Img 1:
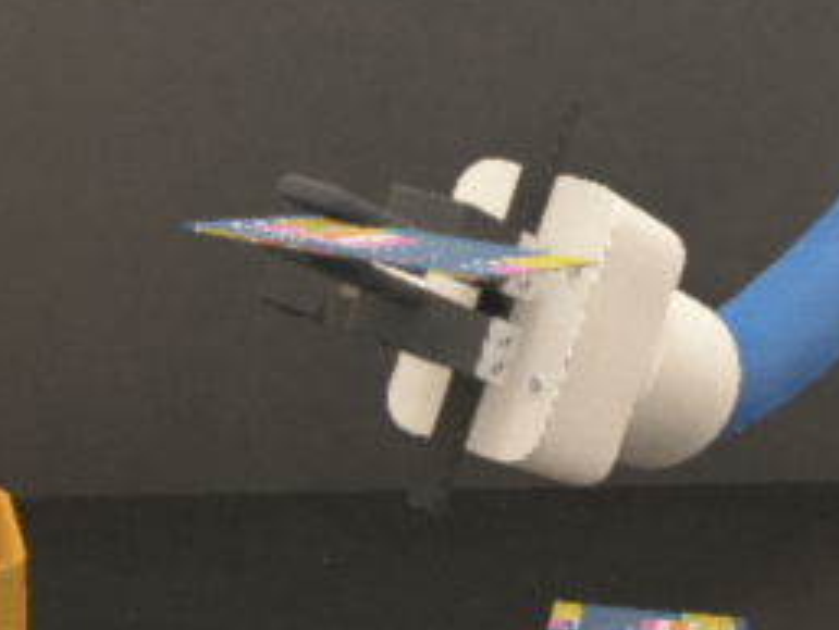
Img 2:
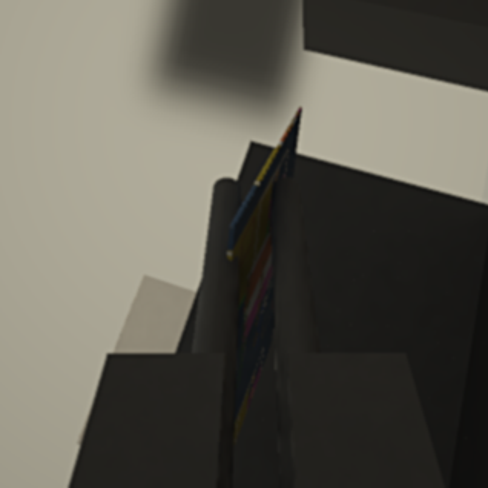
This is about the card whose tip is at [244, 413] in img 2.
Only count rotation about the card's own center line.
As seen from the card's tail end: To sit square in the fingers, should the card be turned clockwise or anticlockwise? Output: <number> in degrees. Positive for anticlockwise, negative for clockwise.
17
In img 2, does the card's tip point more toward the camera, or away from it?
Away
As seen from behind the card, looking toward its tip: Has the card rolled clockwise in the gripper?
Yes
